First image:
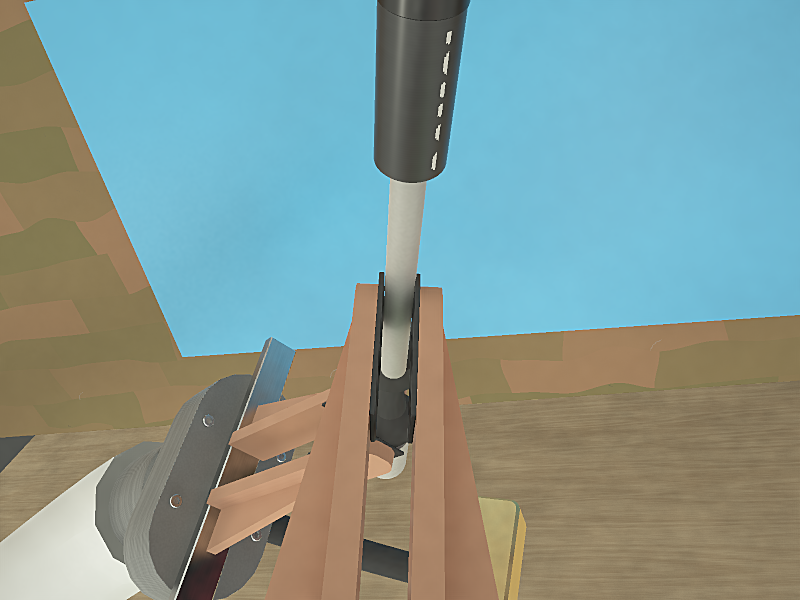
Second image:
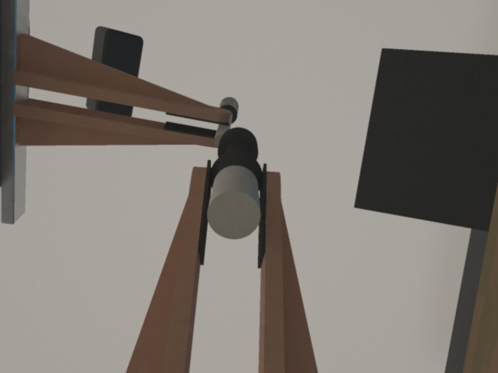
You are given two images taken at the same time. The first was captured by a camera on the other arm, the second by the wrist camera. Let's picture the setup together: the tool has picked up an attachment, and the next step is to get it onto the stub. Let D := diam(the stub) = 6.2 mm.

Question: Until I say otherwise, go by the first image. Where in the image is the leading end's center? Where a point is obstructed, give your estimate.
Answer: [394, 342]

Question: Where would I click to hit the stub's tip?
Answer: [393, 367]

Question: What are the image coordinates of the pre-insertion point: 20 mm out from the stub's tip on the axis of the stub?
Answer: [390, 406]

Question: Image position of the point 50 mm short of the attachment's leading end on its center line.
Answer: [387, 431]

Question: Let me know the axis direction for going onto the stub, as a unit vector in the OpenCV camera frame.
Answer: [0.05, -0.61, -0.79]

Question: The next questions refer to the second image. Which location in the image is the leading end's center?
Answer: [238, 146]

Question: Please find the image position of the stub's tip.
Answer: [220, 142]

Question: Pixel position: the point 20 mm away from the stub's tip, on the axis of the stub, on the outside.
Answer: [217, 154]

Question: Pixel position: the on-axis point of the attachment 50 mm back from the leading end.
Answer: [235, 187]

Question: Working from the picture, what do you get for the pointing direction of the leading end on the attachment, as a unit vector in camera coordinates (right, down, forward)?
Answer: [-0.01, -0.35, 0.94]

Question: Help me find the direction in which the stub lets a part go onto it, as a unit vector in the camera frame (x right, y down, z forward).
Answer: [-0.01, -0.35, 0.94]

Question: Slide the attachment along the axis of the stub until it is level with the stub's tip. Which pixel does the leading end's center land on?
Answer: [238, 145]

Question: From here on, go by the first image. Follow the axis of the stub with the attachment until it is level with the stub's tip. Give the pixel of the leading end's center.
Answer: [394, 341]

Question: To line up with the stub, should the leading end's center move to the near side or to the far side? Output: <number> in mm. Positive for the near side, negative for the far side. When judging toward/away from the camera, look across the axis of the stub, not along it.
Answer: 8

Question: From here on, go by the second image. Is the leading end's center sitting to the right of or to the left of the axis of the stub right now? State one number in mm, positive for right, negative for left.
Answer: 8
